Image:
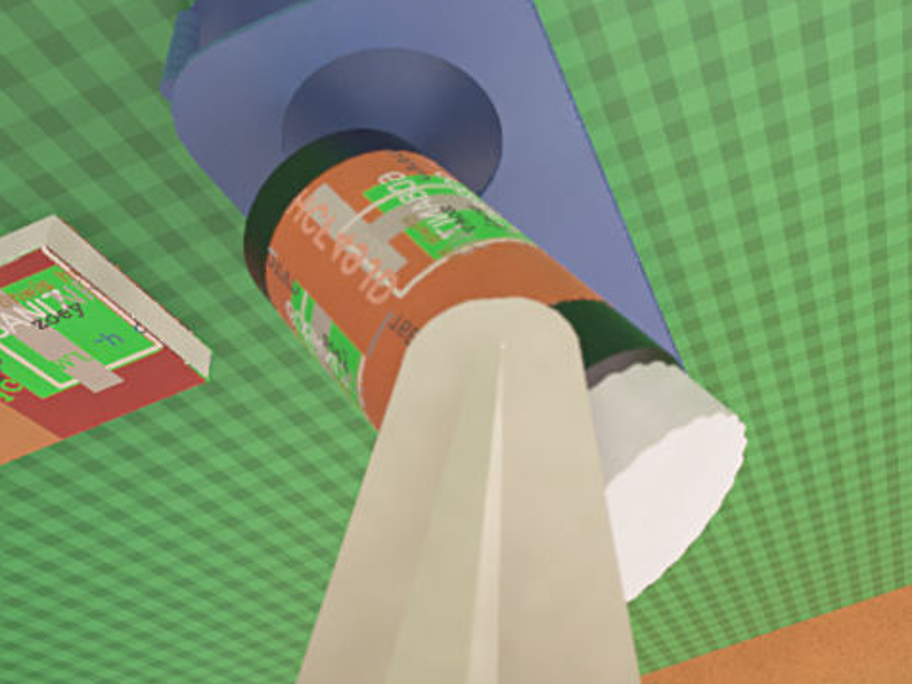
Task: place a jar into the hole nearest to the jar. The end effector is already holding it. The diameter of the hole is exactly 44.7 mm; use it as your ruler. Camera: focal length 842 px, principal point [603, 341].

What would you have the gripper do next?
Swing the jar's tail end 28° left and 6° to the far side, pivoting on its leading end. Move the jar 11.2 mm right and 4.5 mm to the near side. Then slide it straight in.
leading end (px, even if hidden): [342, 221]
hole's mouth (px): [396, 147]
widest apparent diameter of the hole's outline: 222 px
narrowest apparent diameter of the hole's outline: 182 px
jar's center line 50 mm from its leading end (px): [492, 368]
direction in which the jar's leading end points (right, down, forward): [-0.65, -0.55, 0.52]
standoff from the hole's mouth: 18.4 mm
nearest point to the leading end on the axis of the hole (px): [401, 202]
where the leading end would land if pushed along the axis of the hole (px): [341, 165]
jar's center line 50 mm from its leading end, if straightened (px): [346, 427]
